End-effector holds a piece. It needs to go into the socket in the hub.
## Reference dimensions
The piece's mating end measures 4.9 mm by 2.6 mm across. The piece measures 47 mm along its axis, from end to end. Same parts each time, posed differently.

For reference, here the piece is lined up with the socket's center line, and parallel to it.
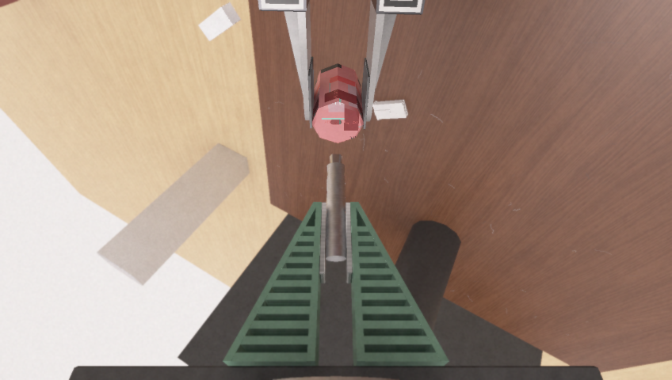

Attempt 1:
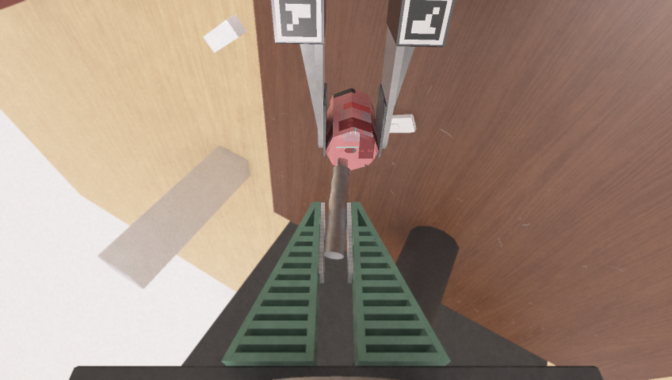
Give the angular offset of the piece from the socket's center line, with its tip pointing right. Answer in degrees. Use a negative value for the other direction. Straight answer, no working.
4

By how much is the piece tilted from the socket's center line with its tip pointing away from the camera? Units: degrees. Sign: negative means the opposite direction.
5

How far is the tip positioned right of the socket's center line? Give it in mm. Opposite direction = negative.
-3.5
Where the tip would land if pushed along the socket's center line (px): (342, 145)

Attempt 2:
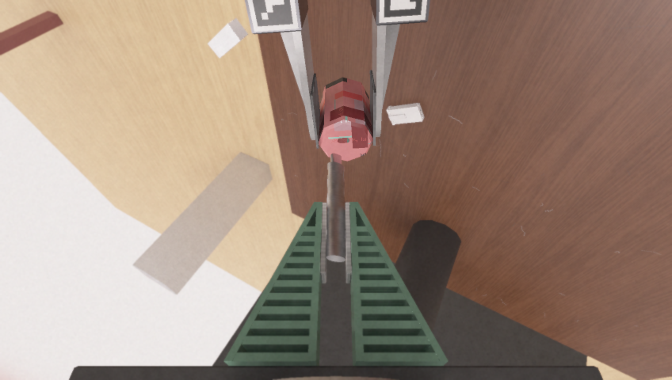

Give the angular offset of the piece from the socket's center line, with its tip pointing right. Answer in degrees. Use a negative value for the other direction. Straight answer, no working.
0

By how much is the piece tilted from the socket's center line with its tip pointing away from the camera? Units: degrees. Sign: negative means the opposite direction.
0

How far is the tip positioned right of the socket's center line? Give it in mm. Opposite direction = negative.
-3.3
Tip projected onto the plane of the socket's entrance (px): (336, 141)

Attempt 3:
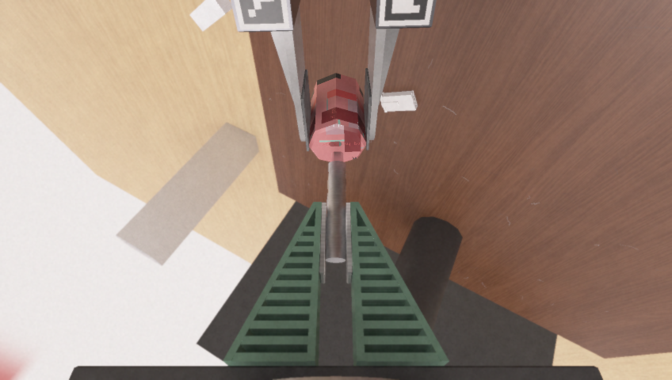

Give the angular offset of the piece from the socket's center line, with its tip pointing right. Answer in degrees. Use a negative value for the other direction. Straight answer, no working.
1

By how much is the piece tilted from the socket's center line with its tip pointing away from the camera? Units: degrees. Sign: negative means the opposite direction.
2

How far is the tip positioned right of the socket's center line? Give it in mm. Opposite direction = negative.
0.9
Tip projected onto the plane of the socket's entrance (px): (337, 148)

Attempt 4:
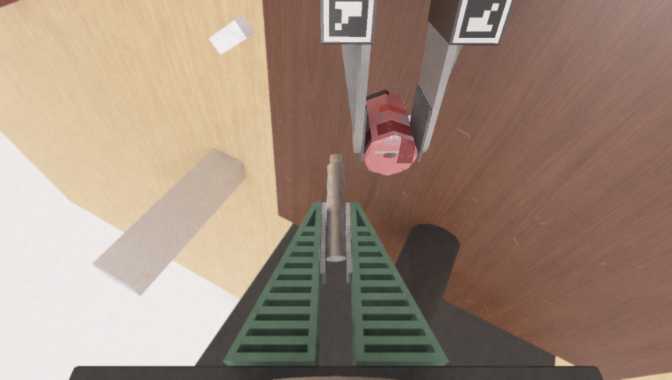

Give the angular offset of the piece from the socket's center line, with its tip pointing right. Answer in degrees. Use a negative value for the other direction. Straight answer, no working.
2

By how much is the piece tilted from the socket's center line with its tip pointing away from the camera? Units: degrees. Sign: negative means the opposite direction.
0

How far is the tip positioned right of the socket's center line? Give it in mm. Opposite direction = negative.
-22.4
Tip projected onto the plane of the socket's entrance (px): (335, 153)

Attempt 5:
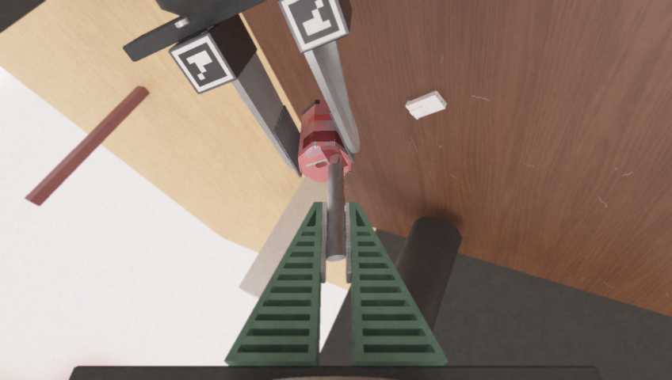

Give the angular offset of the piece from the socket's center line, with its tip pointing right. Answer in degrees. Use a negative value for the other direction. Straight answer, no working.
0

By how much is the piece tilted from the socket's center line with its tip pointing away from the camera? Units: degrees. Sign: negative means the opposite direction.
1

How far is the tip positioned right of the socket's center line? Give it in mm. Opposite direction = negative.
6.0
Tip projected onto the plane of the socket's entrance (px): (335, 156)

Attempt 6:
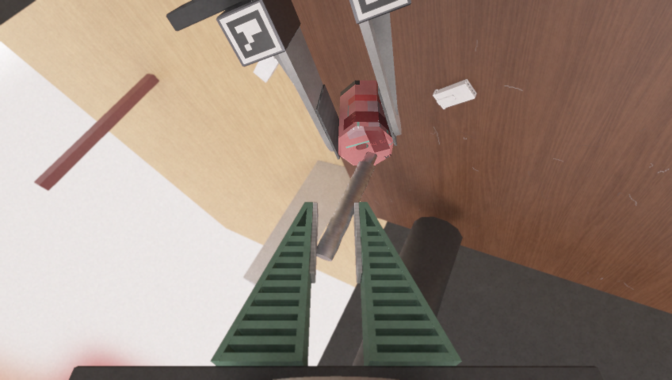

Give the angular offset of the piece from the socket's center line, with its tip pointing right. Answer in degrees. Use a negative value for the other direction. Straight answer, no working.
22

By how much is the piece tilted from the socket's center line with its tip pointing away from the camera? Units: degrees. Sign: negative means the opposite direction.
-5

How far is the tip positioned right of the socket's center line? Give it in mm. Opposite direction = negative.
3.9
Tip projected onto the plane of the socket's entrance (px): (371, 146)

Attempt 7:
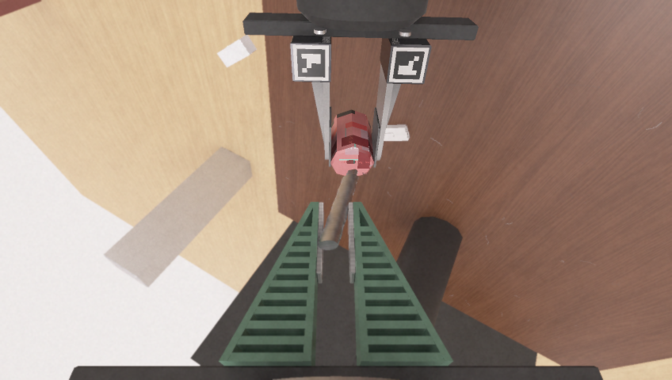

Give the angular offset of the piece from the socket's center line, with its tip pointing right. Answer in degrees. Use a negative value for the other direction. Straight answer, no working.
11

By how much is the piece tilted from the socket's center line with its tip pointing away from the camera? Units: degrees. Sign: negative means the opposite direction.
18
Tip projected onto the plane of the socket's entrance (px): (350, 127)
